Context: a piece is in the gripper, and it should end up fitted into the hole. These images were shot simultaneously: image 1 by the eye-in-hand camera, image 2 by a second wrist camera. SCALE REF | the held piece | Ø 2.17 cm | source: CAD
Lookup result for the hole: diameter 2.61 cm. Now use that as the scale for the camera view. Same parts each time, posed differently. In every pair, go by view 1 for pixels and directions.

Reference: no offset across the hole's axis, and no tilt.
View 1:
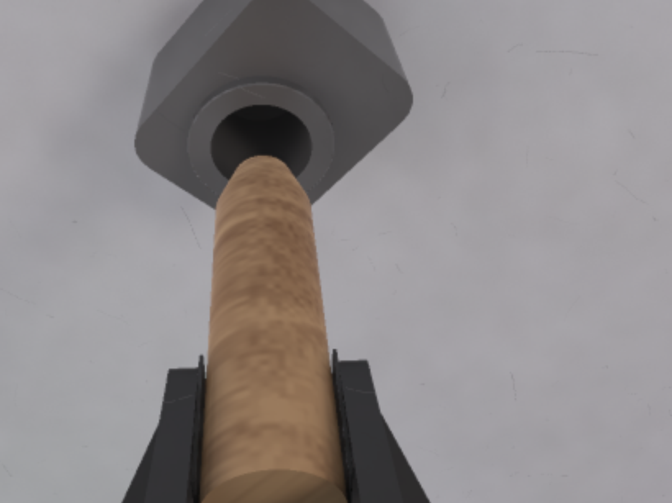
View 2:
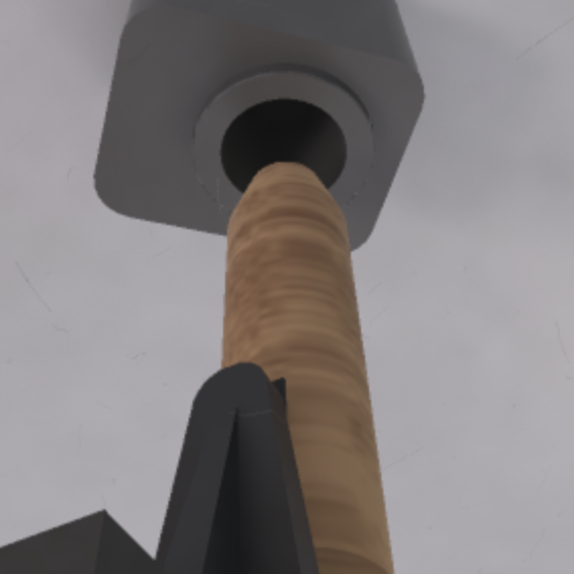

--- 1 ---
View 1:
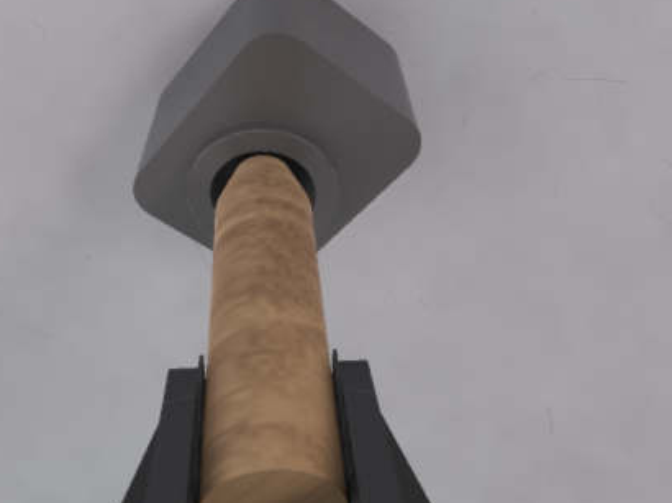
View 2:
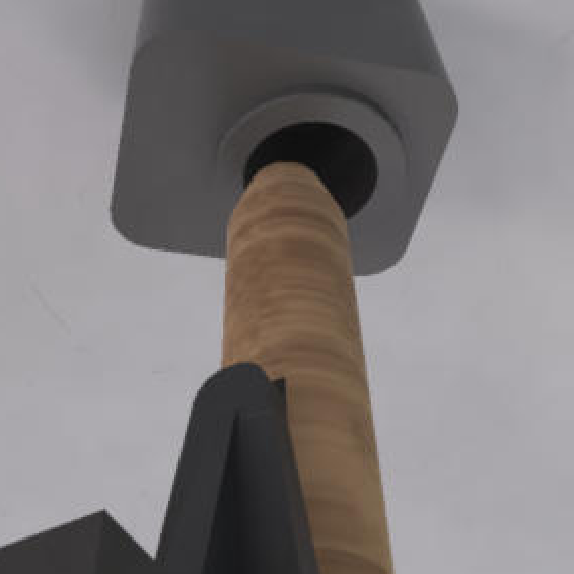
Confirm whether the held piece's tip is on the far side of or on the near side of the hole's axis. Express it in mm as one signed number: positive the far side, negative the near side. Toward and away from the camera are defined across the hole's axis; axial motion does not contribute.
-5.5

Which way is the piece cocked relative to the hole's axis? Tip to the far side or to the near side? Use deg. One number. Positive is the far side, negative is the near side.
0

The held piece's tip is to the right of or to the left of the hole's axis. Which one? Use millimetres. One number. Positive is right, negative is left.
-0.3
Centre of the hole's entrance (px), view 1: (262, 195)
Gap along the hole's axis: 1.0 mm
